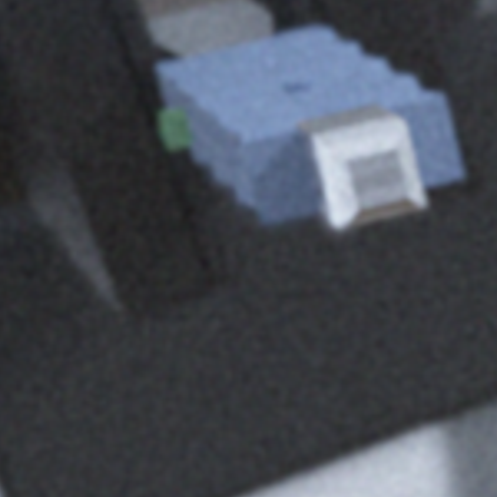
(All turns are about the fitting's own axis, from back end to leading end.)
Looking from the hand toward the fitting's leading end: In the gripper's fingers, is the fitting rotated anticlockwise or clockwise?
Anticlockwise
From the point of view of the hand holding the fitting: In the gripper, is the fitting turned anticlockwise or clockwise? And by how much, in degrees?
Anticlockwise, 8.0°
